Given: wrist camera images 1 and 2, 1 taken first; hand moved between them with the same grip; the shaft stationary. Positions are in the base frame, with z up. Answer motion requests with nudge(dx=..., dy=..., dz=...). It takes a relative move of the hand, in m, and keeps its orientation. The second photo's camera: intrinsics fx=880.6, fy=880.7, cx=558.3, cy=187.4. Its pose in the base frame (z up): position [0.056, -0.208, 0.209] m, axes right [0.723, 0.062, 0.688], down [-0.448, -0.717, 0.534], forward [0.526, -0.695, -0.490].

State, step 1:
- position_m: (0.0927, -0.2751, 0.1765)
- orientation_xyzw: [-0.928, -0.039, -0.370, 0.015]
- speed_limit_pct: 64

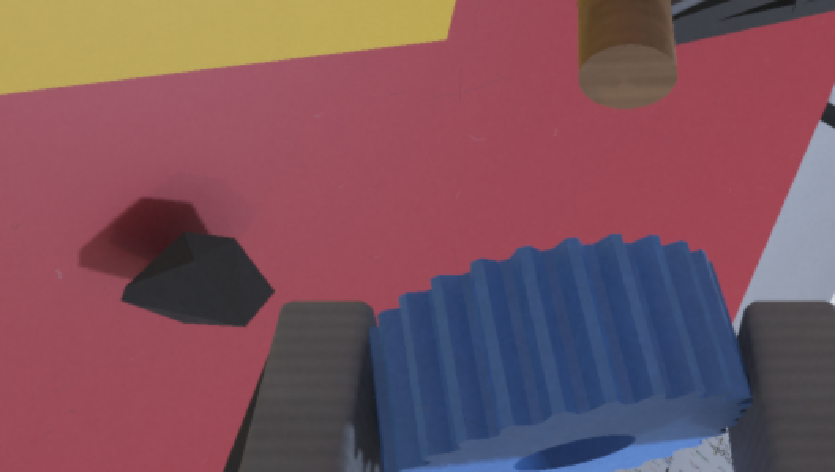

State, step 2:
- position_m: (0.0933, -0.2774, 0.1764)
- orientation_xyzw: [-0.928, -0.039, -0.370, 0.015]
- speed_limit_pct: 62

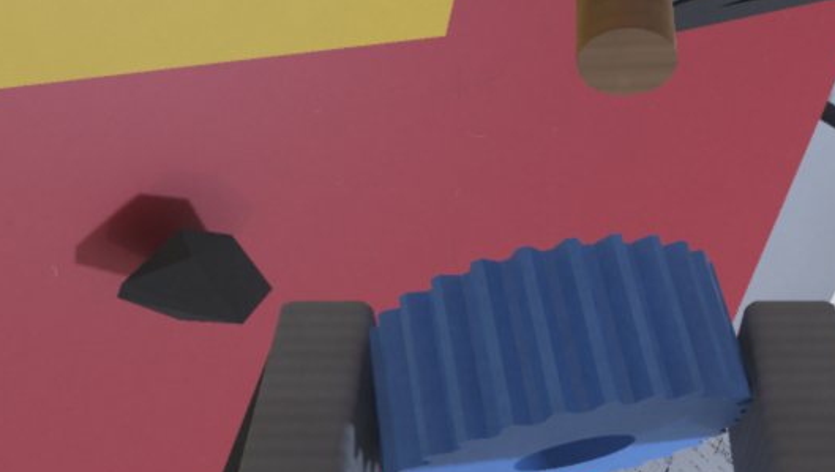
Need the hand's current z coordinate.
0.1764 m

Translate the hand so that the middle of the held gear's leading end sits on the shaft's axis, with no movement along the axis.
nudge(dx=0.0052, dy=0.0058, dz=0.0066)

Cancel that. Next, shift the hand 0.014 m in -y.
nudge(dx=0.0000, dy=-0.0140, dz=0.0000)

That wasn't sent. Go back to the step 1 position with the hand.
nudge(dx=-0.0006, dy=0.0023, dz=0.0001)
